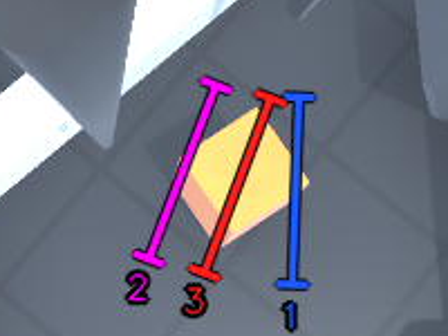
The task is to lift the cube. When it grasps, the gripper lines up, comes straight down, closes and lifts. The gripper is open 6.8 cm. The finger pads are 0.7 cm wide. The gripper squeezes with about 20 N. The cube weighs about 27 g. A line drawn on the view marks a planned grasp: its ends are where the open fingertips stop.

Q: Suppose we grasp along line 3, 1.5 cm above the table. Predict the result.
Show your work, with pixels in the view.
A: Open fingertips: (204, 272) and (270, 98)
Way in: clear.
The fingers overlap it by 1.6 cm from their tips.
Width at the pads: 4.2 cm
Once gripped, the pads press on it about 10° from head-on.
Weight: about 27 g
Center of mass: (236, 182), 0.1 cm horizontally from the middle of where it's gripped
The pads can hold that.
Answer: It's held firmly, and lifts cleanly.
